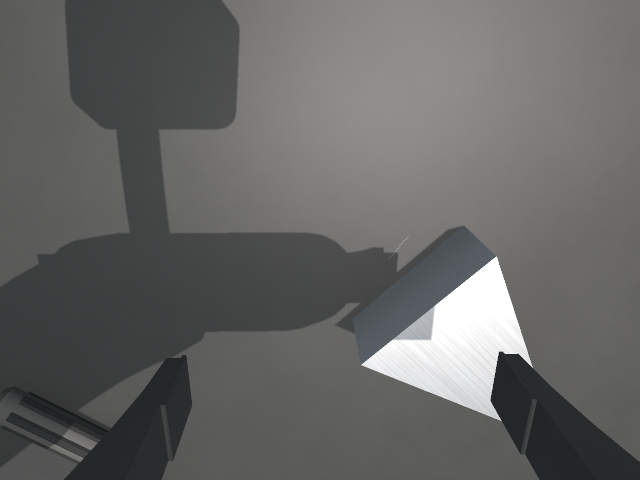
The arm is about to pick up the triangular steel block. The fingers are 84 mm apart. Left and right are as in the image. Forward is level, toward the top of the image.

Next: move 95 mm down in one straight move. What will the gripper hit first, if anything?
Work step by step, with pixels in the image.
Path of the gripper's tip: [343, 378] to [327, 250]
Height above the table: 92 mm to -3 mm
After 55 mm, a finger hits the triangular steel block at [439, 301].
Answer: The triangular steel block

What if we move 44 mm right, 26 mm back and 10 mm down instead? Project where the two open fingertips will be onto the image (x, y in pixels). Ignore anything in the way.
[344, 425] and [604, 421]

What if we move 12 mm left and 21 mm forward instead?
[133, 312] and [459, 309]

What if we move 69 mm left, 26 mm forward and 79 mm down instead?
[63, 207] and [266, 207]

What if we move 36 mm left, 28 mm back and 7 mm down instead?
[87, 440] and [358, 436]
